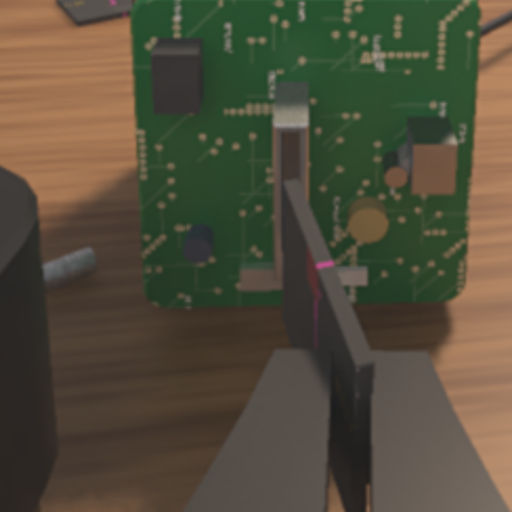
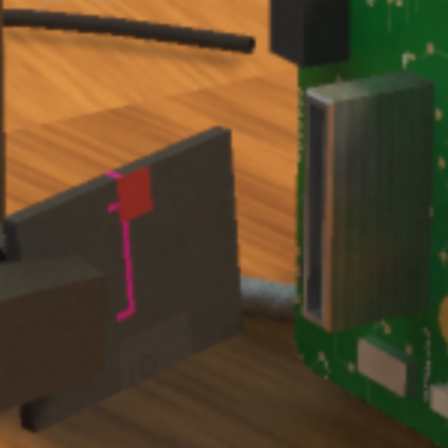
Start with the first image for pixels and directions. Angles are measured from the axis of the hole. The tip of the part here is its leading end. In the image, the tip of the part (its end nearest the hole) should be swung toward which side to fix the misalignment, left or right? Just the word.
right
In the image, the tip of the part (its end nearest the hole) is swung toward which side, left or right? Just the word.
left
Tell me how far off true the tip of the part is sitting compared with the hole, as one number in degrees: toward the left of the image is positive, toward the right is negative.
15°
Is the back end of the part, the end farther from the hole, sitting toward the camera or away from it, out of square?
Away from it
